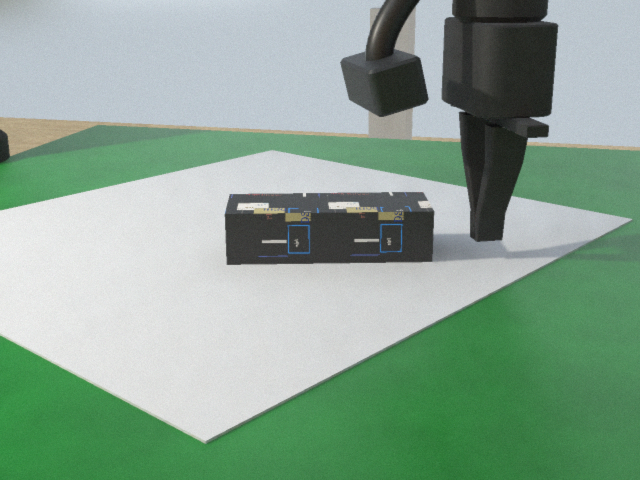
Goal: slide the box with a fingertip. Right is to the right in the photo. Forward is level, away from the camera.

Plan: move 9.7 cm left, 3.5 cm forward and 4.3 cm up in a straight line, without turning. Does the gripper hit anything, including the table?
Yes.
